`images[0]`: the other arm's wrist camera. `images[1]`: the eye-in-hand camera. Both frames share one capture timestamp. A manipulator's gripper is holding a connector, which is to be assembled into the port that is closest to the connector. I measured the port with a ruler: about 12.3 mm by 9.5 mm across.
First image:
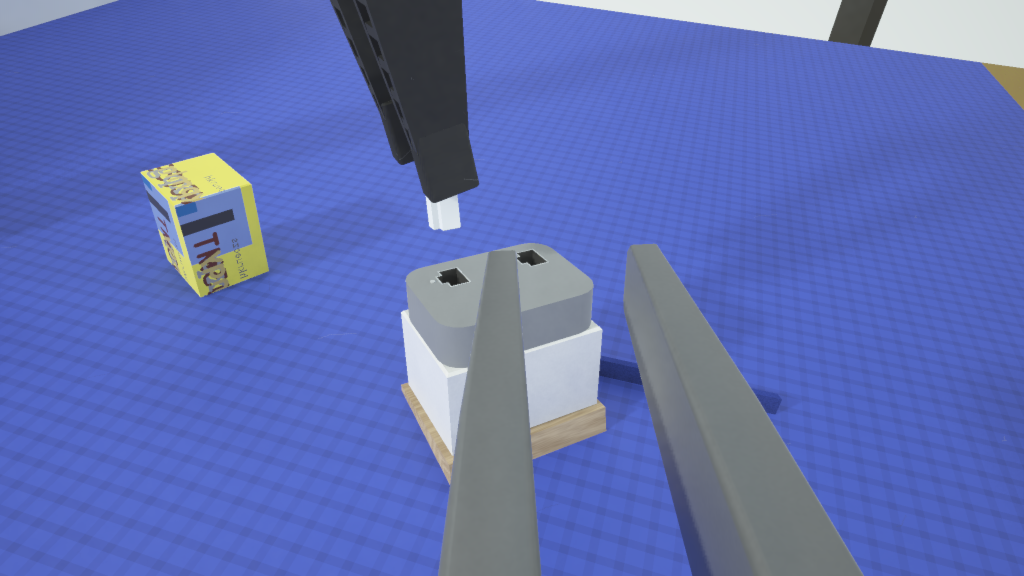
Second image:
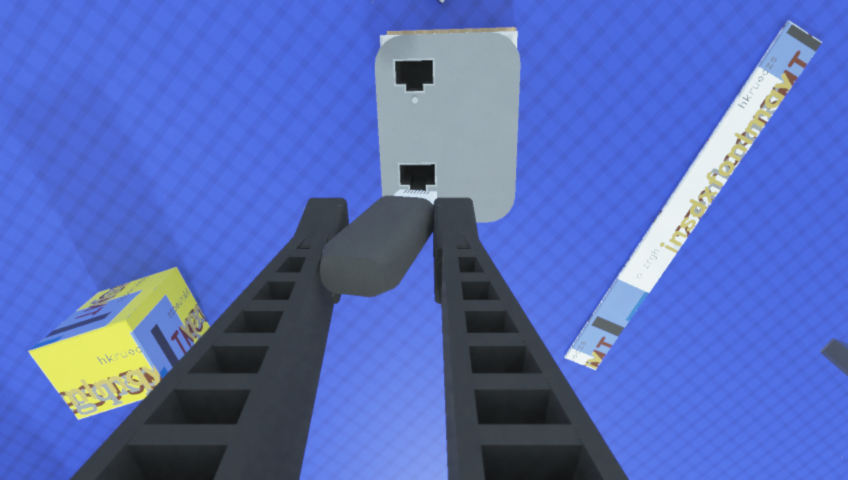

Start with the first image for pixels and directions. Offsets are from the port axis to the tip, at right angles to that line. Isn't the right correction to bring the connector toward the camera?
No

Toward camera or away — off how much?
3.0 mm toward the camera.

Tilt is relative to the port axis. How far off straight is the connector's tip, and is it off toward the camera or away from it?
9°, toward the camera

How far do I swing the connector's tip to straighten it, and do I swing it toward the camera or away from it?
9°, away from the camera

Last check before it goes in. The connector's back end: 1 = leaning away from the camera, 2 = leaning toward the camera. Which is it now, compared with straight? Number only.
1

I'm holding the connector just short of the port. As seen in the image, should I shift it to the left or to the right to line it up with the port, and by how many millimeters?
To the right, 1.7 mm

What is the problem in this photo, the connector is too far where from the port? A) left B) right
A
